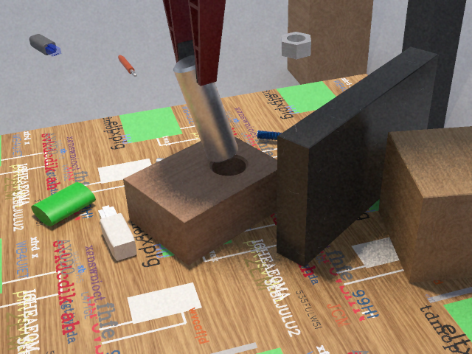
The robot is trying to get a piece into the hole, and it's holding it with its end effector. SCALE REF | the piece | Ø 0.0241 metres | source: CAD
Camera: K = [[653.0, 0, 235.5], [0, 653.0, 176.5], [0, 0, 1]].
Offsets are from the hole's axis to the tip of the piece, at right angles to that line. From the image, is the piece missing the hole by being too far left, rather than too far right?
Yes
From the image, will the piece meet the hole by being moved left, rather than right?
No
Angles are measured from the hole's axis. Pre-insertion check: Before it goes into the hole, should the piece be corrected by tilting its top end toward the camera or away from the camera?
Its top end should be tilted 2.3° toward the camera.
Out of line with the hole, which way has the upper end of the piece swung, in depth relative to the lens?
Away from the lens
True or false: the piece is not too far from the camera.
False
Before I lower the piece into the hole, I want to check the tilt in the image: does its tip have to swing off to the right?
No
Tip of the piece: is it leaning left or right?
Right.
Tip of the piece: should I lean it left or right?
Left.
